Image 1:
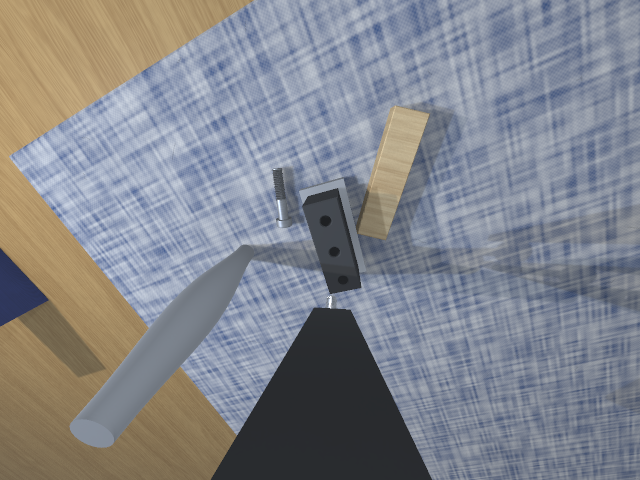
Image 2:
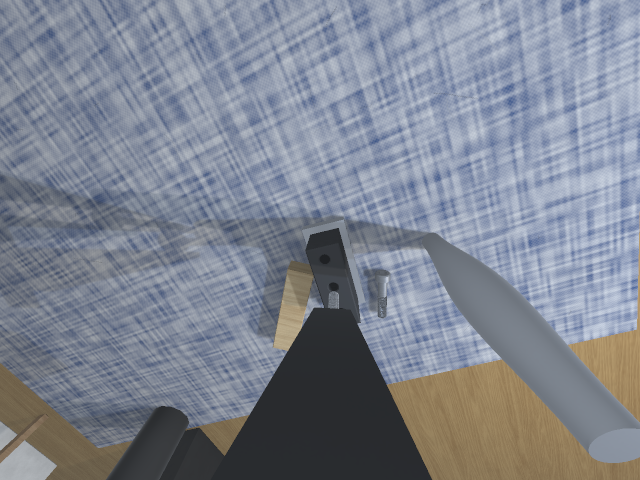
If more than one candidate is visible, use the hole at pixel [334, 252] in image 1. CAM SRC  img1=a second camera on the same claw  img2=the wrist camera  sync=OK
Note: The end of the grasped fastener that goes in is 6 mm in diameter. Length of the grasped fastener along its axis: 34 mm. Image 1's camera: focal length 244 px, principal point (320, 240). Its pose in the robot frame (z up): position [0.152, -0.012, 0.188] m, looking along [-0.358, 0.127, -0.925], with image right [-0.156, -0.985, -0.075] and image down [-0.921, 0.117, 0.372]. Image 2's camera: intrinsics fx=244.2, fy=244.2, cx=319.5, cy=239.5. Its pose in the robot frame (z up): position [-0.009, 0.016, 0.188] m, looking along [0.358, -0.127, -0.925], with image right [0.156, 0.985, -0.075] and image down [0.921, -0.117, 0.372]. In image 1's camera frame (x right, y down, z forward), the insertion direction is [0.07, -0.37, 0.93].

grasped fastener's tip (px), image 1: (331, 299)
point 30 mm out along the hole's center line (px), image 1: (333, 275)
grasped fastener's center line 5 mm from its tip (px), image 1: (331, 304)
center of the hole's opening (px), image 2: (333, 287)
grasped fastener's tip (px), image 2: (333, 295)
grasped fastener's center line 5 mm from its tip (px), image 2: (333, 301)
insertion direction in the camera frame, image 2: [0.07, -0.37, 0.93]
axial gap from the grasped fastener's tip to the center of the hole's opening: 31 mm
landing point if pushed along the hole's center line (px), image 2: (334, 268)
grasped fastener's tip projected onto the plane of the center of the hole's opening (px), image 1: (333, 272)
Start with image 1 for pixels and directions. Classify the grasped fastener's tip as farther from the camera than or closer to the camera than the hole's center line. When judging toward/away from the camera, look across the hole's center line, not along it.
farther
